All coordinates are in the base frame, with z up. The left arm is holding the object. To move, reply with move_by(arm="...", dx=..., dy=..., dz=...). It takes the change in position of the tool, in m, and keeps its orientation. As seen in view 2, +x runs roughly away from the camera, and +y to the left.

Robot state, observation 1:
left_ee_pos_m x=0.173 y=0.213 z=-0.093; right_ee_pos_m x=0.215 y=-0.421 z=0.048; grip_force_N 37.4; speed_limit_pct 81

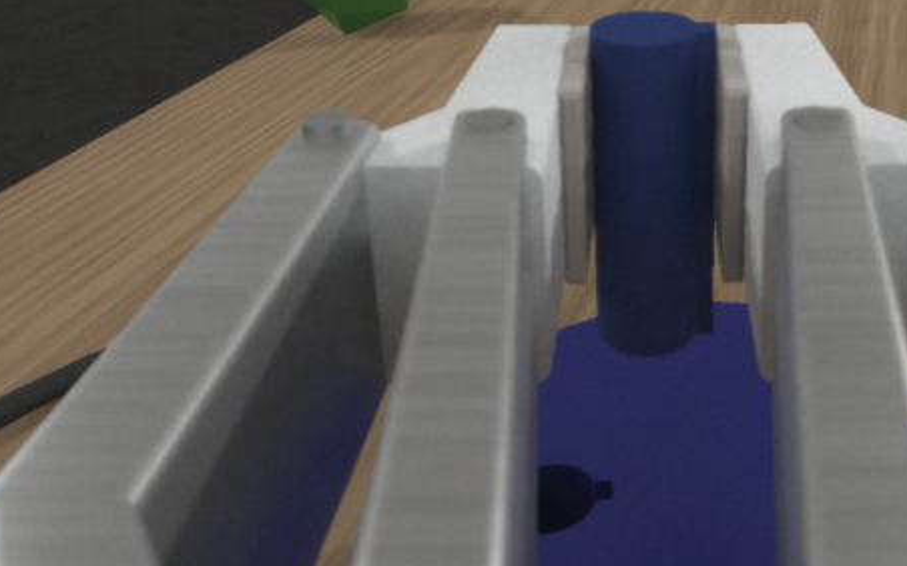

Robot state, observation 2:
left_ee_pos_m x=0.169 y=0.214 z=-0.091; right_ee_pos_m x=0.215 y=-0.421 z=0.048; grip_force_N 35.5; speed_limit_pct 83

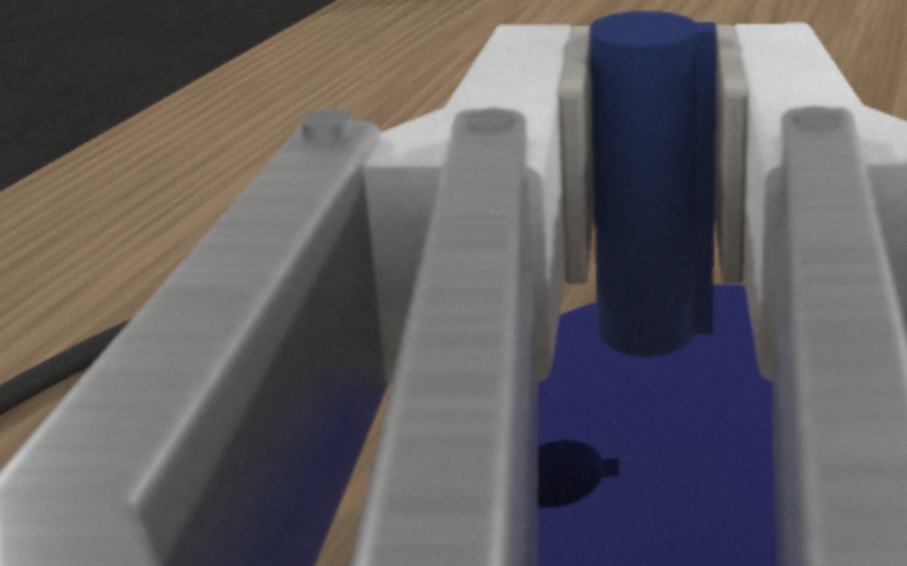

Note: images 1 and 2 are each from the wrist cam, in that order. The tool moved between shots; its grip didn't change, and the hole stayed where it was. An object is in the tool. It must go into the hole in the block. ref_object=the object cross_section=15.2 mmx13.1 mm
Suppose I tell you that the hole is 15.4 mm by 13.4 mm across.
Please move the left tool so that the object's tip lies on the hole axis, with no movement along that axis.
move_by(arm="left", dx=0.004, dy=0.015, dz=0.000)

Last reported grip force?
35.5 N

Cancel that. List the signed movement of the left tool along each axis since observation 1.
x=-0.004 y=0.001 z=0.002

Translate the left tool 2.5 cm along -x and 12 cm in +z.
move_by(arm="left", dx=-0.025, dy=0.000, dz=0.120)
